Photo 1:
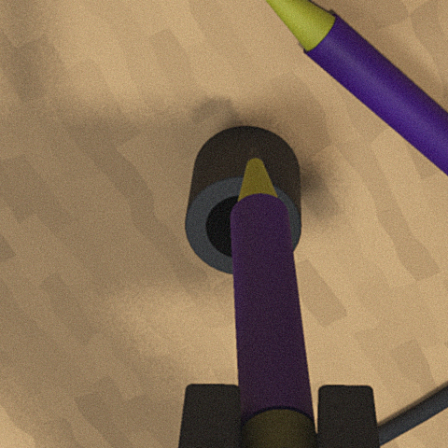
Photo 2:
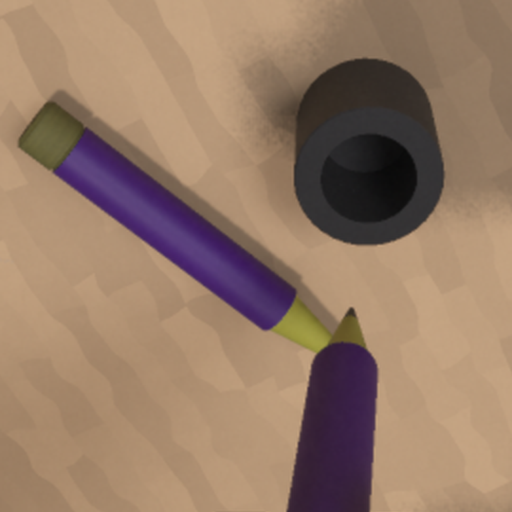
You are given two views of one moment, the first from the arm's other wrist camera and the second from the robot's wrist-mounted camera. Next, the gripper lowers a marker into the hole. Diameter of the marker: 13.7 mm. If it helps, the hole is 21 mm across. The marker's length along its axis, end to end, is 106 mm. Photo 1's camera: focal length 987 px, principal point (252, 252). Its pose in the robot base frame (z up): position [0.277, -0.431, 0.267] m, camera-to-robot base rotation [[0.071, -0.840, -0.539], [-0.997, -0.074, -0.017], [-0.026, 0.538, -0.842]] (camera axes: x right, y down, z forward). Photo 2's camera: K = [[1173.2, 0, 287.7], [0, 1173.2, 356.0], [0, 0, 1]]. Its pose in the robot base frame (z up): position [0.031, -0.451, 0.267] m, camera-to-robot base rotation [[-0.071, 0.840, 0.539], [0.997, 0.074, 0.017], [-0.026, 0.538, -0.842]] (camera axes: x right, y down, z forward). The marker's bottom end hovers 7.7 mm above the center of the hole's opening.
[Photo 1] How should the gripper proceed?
Tilt the marker's back end 4 deg left and 5 deg toward the camera, pivoting on its leading end. Shift the marker 28 mm away from the camera. Then slide it straight in.
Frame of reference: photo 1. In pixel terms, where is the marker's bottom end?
(253, 149)
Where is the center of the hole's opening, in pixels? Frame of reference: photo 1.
(243, 228)
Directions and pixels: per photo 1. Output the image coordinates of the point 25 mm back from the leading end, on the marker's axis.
(258, 205)
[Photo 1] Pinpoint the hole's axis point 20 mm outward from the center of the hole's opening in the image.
(240, 267)
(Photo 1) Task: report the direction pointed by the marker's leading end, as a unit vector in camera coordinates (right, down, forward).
[-0.04, -0.61, 0.79]
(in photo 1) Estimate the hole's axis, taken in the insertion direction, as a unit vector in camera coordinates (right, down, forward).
[0.03, -0.54, 0.84]
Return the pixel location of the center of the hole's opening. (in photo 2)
(368, 179)
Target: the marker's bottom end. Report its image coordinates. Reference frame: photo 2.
(351, 309)
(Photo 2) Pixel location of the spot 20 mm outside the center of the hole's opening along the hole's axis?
(372, 220)
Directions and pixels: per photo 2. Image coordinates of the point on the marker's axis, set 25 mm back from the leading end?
(345, 361)
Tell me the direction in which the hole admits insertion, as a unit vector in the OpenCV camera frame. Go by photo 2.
[0.03, -0.54, 0.84]
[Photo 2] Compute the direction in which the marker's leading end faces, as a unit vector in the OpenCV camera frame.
[0.10, -0.46, 0.89]
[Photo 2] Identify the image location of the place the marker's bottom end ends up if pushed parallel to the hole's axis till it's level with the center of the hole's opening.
(350, 293)
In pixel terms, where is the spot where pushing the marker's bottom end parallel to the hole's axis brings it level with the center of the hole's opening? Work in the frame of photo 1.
(254, 136)
